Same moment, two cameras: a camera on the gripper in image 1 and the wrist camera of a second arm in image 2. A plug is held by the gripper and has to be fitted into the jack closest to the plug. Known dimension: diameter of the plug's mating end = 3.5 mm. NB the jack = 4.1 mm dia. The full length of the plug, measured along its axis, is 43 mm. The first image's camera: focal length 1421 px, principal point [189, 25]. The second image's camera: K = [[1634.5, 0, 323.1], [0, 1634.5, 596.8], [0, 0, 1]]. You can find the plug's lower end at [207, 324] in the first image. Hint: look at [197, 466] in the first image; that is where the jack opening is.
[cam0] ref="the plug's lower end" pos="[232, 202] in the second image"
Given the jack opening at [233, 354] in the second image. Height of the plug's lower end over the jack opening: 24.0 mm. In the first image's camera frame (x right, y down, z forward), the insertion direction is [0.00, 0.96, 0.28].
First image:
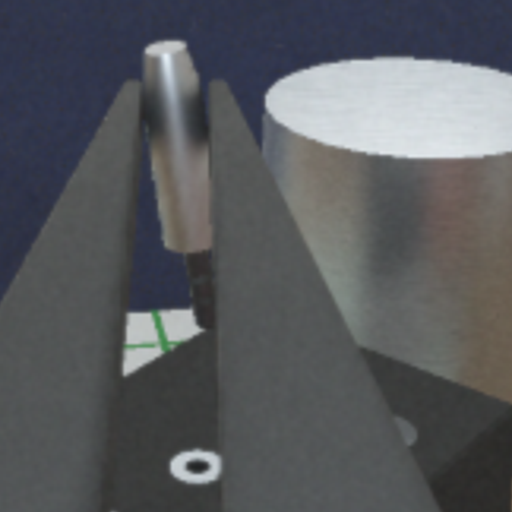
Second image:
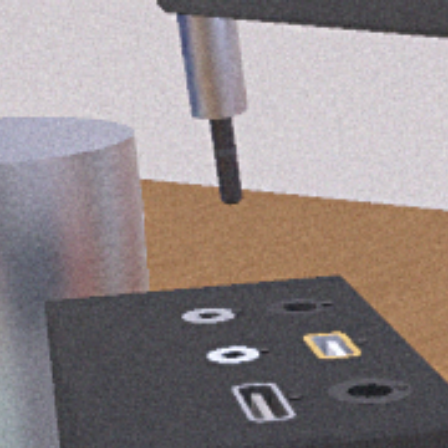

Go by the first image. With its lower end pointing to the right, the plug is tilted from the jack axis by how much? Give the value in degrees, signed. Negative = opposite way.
8.0

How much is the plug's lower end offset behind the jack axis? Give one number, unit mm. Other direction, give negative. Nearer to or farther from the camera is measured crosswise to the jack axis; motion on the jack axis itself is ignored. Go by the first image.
-0.4

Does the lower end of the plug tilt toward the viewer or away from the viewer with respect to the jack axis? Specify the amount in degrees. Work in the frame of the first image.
Away, 1.1°
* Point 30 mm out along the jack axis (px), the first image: [197, 286]
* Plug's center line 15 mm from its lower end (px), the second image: [218, 104]
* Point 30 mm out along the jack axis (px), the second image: [221, 163]
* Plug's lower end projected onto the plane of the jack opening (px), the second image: [241, 353]
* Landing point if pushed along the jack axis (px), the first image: [206, 468]
